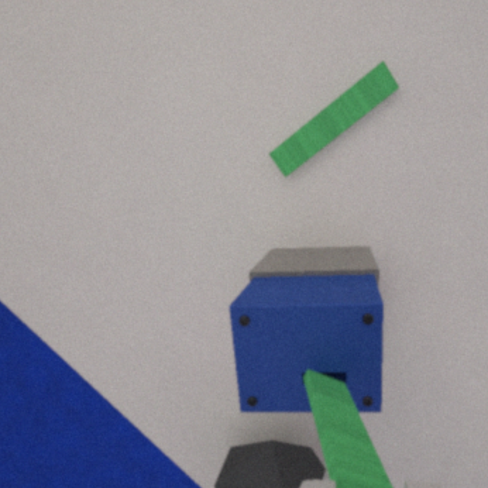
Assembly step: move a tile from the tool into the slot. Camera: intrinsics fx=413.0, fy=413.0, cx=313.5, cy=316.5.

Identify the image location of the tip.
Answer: x=324, y=380
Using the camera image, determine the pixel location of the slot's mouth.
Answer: x=324, y=378
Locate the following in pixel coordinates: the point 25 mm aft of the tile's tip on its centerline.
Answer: x=337, y=415
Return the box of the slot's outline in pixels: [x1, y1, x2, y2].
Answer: [301, 372, 346, 384]
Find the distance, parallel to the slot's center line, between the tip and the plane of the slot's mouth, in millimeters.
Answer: 1.7 mm
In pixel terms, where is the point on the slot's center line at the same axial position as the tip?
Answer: x=323, y=380
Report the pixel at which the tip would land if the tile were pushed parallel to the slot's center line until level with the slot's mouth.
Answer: x=324, y=378
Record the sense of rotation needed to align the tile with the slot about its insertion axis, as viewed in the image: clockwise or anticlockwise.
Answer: anticlockwise
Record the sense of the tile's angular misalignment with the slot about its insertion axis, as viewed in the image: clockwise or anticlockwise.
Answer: clockwise
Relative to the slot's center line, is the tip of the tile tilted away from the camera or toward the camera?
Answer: Away
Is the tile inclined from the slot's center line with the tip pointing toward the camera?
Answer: No
